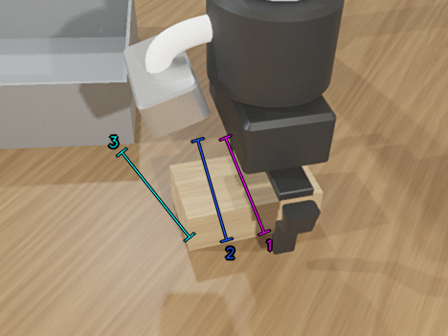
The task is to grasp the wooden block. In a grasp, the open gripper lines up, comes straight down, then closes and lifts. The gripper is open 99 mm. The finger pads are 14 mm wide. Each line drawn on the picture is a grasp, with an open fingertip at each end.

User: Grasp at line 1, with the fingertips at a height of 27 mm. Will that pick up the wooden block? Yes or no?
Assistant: Yes
